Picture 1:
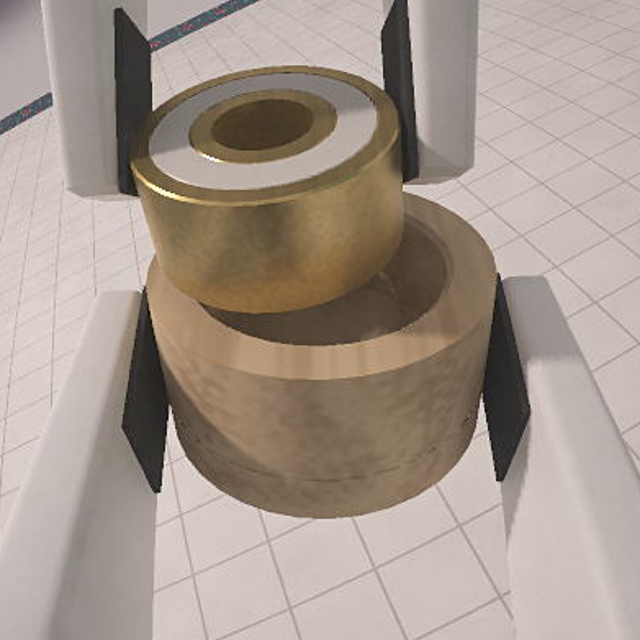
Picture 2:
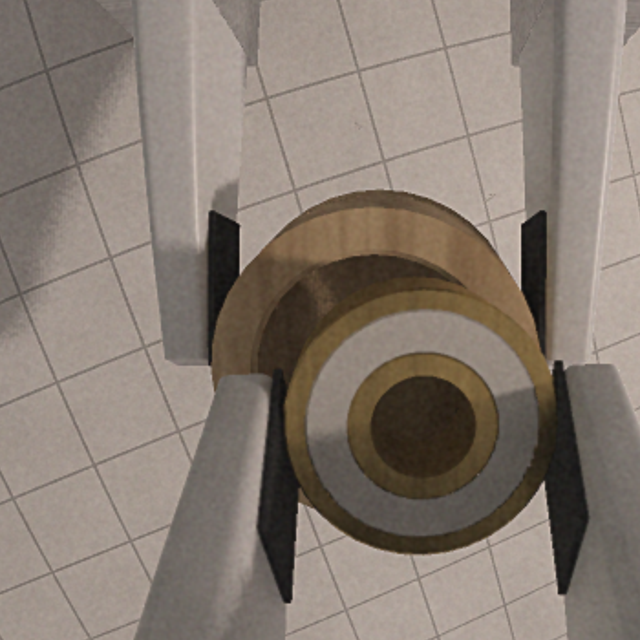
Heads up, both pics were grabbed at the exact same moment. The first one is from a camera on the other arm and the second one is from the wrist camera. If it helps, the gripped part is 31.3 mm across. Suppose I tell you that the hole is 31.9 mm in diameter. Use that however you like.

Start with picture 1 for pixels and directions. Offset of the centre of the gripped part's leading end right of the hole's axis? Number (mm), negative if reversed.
-5
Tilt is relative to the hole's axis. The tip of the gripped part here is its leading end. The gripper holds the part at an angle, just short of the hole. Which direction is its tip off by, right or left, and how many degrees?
Right, 4 degrees
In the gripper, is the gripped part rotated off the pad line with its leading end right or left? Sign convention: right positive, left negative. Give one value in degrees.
4
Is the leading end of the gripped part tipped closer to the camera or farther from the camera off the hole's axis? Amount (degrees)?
7° farther
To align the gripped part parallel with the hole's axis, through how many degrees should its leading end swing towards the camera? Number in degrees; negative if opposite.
7
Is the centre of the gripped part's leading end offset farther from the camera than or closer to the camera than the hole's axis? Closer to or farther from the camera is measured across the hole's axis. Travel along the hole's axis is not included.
farther
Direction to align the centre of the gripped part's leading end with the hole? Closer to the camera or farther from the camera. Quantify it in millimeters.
2 mm closer
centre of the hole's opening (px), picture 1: (320,261)
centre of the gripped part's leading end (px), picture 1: (278,226)
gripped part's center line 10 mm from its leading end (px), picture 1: (267,158)
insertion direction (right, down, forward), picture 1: [0.04, 0.82, 0.58]
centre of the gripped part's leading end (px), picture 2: (413,397)
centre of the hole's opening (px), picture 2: (374,374)
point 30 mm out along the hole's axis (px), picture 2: (364,469)
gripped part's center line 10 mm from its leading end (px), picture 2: (420,417)
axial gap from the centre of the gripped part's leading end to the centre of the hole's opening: 4 mm
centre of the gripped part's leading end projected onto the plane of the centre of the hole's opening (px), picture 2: (413,386)
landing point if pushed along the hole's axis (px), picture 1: (280,255)
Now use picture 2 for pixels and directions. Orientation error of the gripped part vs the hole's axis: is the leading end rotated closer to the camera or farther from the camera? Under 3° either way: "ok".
farther
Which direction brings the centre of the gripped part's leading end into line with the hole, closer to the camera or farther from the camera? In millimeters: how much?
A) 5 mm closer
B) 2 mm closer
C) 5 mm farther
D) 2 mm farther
B
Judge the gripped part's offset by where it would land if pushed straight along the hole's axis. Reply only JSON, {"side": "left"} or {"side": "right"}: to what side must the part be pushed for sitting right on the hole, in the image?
{"side": "left"}
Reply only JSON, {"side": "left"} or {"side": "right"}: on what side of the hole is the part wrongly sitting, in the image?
{"side": "right"}
